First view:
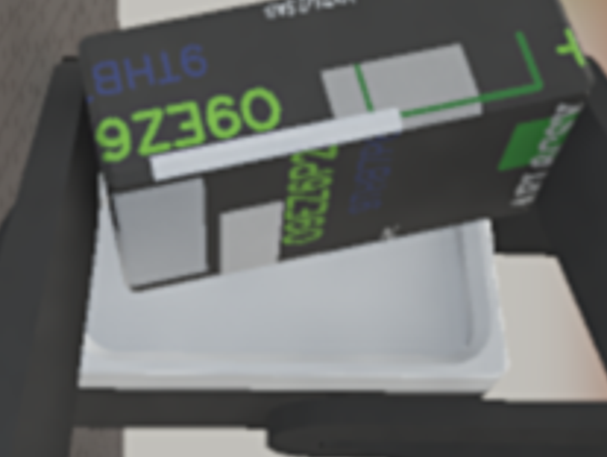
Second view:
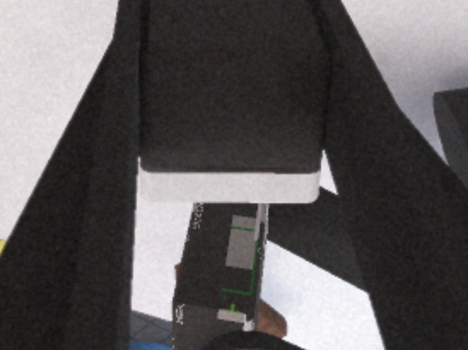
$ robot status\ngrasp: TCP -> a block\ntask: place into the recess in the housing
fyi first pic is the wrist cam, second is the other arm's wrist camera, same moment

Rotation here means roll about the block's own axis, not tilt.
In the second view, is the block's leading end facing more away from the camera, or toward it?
Toward
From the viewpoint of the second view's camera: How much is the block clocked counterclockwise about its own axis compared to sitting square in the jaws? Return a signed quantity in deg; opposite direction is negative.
-12
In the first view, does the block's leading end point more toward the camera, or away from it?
Away
